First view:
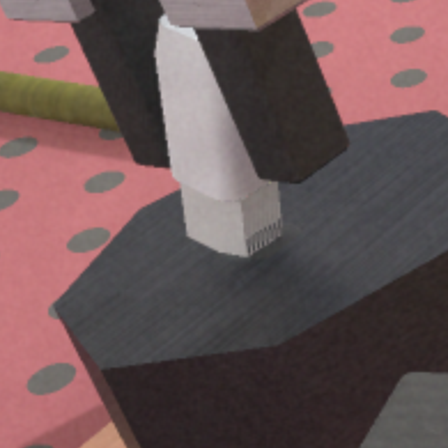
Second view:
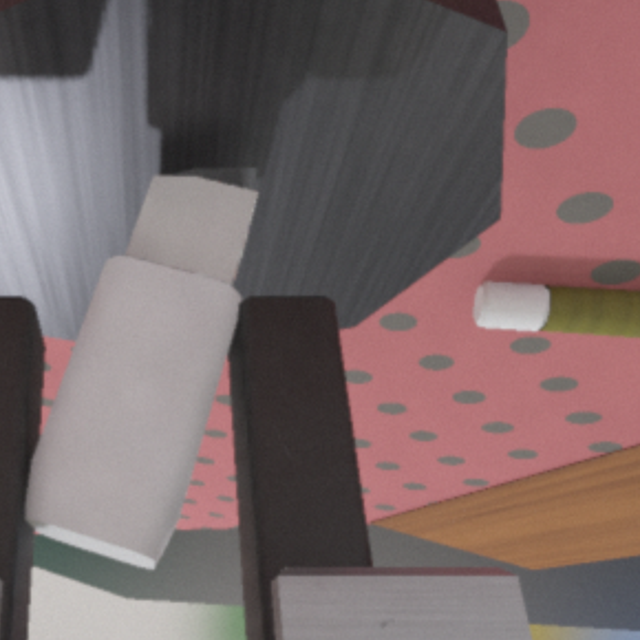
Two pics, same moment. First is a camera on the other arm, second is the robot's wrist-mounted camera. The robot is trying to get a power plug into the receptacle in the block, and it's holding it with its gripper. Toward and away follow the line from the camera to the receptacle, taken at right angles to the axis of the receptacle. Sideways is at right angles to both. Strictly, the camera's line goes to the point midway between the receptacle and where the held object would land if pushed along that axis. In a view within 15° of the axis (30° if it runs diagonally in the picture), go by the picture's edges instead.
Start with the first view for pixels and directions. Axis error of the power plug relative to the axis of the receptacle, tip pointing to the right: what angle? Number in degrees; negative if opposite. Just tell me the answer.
-13
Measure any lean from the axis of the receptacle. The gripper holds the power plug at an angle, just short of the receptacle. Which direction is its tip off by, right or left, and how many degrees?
Left, 13 degrees
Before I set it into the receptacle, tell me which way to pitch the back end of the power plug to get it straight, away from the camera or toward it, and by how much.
Away from the camera by 12°
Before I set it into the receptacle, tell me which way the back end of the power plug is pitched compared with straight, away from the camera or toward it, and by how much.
Toward the camera by 12°
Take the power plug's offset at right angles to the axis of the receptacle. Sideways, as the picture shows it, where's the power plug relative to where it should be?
Too far left
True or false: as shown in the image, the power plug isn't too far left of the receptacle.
False
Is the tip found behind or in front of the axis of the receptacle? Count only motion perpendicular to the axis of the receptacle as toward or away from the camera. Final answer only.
in front
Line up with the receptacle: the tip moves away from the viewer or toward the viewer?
away
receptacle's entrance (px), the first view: (262, 241)
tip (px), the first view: (239, 233)
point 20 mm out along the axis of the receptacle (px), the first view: (221, 148)
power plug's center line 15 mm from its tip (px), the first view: (231, 165)
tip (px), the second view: (202, 206)
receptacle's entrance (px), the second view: (202, 200)
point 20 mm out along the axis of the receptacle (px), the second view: (209, 328)
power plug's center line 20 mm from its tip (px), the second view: (157, 343)
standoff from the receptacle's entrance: 4.3 mm
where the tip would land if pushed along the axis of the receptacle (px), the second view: (200, 180)
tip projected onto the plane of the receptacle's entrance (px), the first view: (248, 253)
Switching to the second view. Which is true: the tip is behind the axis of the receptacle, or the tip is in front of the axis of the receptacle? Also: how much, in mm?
4.0 mm in front
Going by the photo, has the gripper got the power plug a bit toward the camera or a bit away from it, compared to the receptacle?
A bit toward the camera, 4.0 mm.
